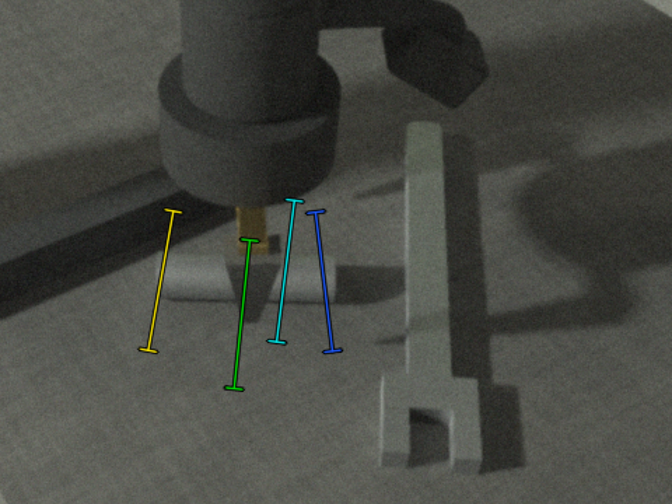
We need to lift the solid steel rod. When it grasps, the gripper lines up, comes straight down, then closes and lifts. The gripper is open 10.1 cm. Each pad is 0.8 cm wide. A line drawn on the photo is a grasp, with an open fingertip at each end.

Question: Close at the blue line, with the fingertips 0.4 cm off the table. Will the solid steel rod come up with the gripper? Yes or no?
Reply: Yes
